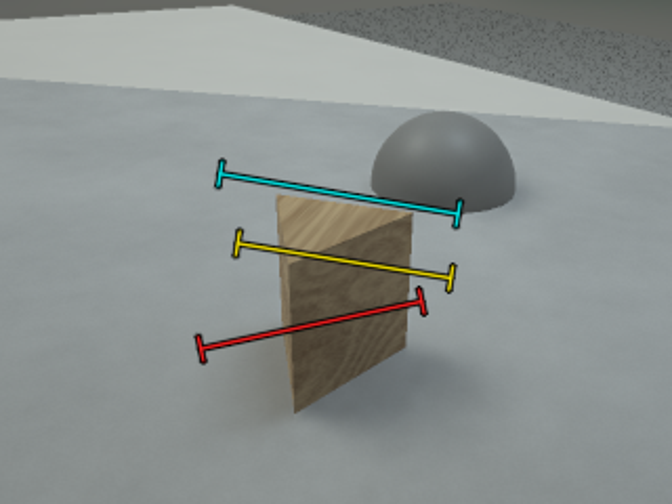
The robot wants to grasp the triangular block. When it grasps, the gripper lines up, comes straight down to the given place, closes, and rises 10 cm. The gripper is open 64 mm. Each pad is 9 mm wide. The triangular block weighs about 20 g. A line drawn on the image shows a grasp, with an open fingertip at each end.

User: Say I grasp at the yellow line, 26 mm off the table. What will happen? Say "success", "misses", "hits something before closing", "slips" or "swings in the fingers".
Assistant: success
